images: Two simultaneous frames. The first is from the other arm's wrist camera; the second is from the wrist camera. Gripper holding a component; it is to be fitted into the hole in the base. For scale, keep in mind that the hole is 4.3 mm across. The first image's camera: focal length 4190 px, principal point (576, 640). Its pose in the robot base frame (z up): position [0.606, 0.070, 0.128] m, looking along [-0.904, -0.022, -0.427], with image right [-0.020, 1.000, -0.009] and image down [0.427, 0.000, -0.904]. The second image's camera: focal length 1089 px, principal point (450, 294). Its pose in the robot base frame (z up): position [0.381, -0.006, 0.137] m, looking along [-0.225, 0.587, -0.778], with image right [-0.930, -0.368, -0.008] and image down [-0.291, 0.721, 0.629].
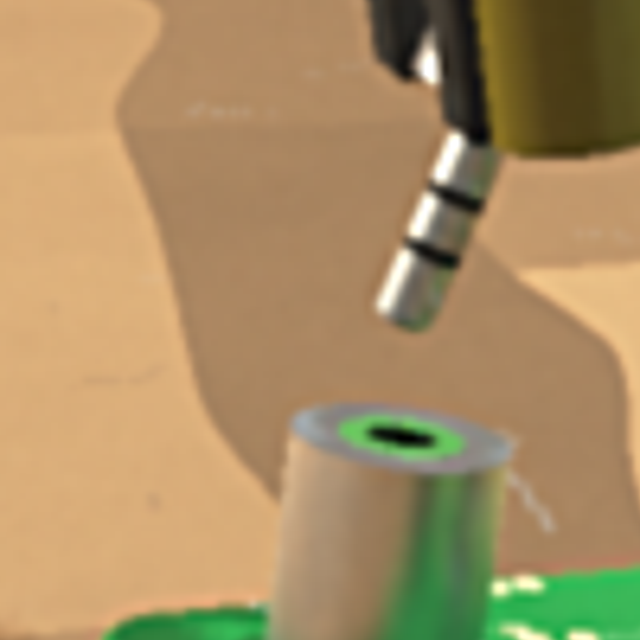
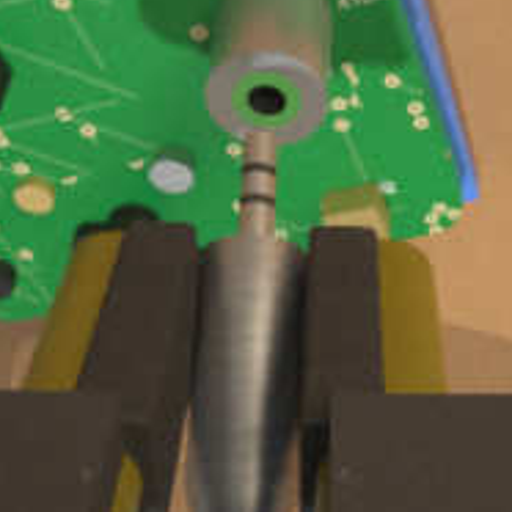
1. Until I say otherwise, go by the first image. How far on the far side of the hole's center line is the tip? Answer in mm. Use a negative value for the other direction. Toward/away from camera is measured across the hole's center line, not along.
-0.3
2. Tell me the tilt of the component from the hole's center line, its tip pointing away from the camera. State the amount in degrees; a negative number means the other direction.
-6
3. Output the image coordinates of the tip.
(401, 324)
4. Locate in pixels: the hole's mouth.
(401, 437)
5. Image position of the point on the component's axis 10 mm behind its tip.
(469, 166)
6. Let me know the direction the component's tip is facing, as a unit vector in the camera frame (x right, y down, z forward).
[-0.40, 0.89, 0.21]
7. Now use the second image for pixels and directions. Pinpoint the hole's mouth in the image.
(266, 100)
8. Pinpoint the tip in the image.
(260, 135)
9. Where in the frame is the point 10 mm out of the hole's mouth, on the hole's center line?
(259, 163)
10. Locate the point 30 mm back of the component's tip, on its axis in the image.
(246, 416)
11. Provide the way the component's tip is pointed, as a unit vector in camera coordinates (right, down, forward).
[-0.03, -0.91, 0.41]
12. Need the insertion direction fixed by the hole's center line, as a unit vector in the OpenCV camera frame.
[-0.04, -0.76, 0.65]
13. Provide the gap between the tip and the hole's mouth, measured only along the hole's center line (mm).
6.9 mm
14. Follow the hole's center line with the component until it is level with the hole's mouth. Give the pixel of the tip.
(265, 93)
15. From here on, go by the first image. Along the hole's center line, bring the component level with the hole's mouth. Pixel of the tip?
(386, 437)
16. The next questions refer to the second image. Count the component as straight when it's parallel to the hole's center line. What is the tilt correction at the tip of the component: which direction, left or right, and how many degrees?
Right, 3°
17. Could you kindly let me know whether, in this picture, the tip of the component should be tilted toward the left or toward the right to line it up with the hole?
The tip should be tilted toward the right.
